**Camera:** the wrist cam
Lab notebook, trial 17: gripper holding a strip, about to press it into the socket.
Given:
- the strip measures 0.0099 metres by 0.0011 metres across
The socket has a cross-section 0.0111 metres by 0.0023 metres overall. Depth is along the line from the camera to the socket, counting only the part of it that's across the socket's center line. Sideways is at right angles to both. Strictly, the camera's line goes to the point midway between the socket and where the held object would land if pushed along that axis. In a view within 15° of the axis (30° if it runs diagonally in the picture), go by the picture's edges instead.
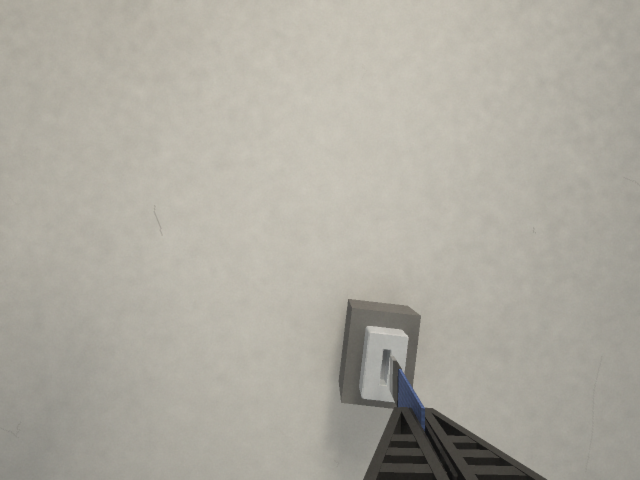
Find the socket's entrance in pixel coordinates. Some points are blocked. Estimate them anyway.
[385, 367]

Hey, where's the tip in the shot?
[391, 372]

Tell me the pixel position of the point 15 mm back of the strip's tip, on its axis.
[404, 397]

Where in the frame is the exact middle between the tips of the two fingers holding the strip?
[413, 418]

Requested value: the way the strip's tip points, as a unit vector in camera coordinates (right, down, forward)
[0.02, 0.03, 1.00]

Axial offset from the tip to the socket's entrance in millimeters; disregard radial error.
7.1 mm

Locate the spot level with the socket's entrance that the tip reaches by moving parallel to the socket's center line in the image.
[386, 363]

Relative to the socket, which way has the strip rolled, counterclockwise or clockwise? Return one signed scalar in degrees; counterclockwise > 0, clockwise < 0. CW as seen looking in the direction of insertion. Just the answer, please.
5

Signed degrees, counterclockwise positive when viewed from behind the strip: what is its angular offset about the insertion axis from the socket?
+5

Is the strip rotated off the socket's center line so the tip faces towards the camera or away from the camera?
away

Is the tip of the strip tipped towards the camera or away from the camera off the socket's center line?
away

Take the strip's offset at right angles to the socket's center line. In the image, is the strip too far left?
No

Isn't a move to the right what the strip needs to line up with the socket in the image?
No
